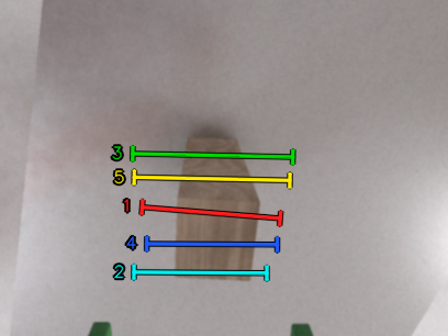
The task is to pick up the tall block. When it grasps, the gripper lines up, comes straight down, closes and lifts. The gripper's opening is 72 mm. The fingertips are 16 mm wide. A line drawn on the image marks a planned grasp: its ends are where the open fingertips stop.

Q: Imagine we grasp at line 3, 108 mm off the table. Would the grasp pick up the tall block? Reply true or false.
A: false
